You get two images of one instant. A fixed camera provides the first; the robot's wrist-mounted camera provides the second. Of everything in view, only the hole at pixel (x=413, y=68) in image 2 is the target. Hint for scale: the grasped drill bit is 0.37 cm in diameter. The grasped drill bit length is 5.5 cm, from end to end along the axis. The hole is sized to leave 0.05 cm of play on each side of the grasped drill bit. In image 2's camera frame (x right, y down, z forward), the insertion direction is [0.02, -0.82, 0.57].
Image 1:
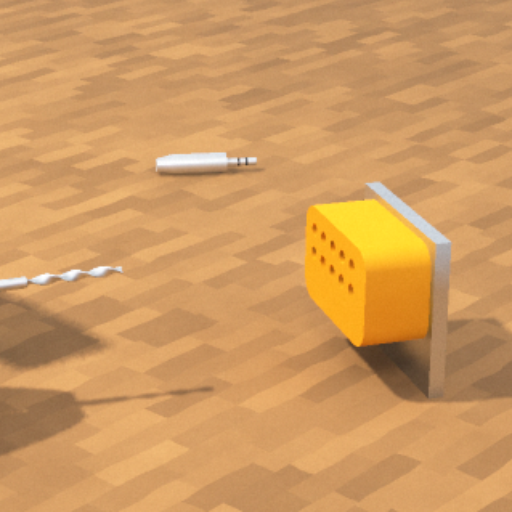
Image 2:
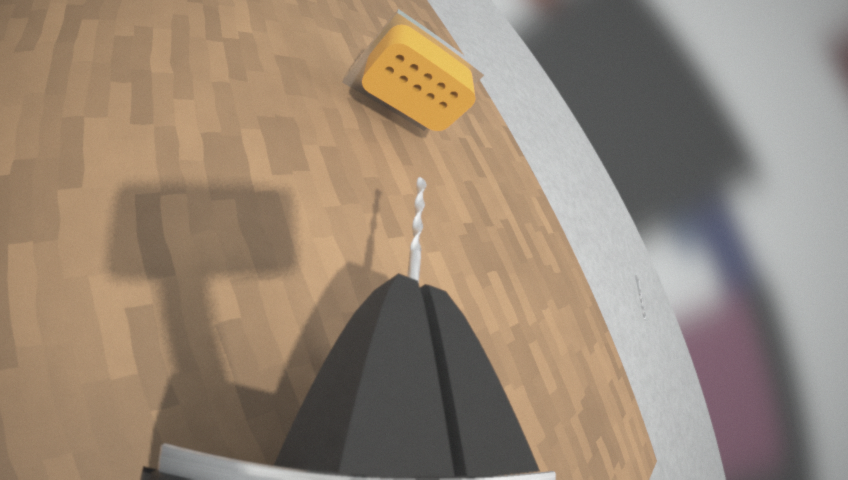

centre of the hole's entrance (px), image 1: (323, 238)
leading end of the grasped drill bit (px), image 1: (121, 269)
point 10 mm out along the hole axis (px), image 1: (295, 241)
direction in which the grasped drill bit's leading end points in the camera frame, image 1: [0.96, -0.11, 0.25]
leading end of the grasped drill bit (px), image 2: (421, 180)
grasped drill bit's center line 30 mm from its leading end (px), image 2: (415, 250)
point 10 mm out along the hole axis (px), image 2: (413, 78)
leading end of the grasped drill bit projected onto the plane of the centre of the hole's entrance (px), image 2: (424, 76)
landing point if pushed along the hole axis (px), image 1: (331, 247)
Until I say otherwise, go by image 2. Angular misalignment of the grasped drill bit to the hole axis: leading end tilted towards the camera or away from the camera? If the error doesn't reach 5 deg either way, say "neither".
neither
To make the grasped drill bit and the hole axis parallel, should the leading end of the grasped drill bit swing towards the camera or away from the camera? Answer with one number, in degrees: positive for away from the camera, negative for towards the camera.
1
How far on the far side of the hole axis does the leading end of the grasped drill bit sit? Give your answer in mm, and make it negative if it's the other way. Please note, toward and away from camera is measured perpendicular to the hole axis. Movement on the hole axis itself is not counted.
4
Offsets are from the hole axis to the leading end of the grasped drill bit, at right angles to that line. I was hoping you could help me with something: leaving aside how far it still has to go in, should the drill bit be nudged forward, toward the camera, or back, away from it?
forward
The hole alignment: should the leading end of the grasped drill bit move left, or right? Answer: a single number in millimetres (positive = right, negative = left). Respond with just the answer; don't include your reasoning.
-6
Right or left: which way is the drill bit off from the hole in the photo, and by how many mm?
Right, 6 mm
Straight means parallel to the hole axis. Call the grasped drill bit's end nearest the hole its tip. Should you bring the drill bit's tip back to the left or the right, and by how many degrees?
The left, 2°
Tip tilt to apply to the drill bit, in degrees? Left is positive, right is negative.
+2°
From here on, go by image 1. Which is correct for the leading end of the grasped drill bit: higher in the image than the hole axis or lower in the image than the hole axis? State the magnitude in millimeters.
lower, 3 mm
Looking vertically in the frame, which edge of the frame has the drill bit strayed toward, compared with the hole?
The bottom edge
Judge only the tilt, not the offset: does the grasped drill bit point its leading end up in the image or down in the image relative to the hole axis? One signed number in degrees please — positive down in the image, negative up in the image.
-1
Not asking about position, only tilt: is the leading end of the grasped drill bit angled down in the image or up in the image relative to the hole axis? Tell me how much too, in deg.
up, 1 deg
